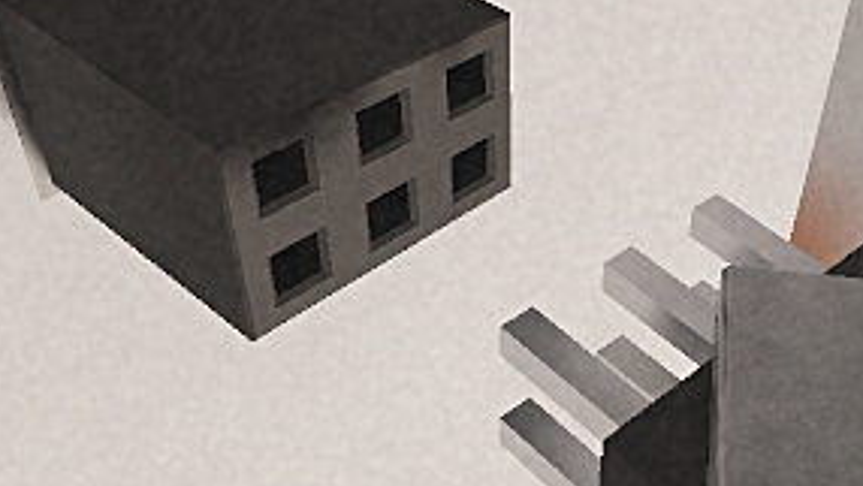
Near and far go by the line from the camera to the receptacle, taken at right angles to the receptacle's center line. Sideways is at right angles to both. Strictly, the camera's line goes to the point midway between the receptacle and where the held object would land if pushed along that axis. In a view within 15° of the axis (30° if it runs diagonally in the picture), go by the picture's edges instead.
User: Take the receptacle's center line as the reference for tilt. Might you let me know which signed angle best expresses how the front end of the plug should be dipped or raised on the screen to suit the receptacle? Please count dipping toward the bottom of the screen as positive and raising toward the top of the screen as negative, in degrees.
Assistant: +5°
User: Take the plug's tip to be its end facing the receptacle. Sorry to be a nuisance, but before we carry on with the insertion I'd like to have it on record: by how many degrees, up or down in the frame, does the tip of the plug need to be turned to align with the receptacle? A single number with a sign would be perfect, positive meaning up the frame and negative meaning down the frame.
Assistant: -5°
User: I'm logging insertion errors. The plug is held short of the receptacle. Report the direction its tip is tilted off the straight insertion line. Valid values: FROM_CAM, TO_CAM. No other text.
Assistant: FROM_CAM
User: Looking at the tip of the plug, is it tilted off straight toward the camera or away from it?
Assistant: Away
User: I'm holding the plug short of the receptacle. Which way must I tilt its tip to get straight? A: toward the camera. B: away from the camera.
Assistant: A
